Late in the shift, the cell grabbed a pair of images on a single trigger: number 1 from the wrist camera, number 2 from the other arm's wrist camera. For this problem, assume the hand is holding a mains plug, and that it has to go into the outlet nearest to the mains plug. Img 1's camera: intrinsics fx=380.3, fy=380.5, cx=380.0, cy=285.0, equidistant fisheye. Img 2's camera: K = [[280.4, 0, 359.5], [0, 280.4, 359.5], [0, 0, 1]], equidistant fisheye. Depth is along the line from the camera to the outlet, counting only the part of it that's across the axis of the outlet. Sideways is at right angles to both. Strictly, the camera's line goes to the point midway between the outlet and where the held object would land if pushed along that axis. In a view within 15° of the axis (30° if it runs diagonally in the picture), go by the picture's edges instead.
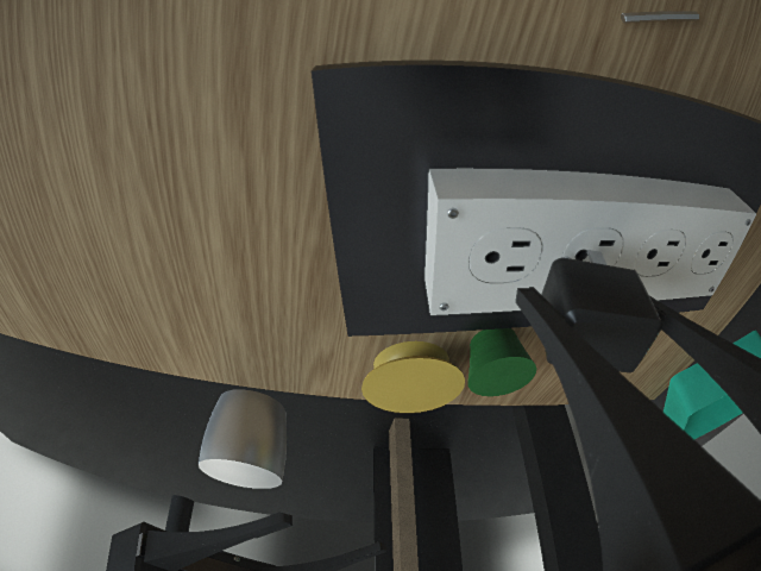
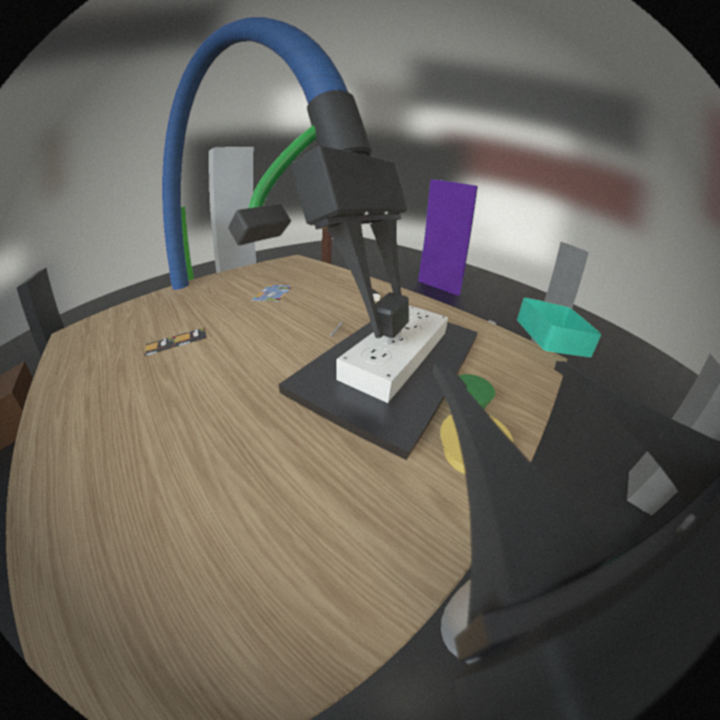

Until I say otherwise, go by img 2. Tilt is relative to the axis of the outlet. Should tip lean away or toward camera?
toward
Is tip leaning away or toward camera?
away
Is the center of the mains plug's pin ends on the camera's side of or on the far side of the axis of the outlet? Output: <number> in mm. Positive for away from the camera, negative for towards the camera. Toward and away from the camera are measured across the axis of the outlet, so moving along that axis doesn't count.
-8.3
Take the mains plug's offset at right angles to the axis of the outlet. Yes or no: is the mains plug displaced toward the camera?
Yes
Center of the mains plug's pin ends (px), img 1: x=578, y=262
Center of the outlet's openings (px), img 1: x=593, y=255
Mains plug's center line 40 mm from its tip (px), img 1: x=601, y=329
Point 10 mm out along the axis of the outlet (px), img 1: x=602, y=270
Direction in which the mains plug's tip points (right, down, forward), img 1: [0.20, -0.61, 0.77]
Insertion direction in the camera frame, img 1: [-0.02, -0.68, 0.73]
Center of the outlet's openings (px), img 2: x=394, y=339
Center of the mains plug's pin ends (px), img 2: x=392, y=340
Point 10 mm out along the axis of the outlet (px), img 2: x=395, y=331
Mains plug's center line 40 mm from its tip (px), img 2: x=390, y=308
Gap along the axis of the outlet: 2.8 mm
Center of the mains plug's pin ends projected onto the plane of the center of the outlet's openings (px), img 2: x=392, y=342
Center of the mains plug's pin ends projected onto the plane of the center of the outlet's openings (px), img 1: x=575, y=258
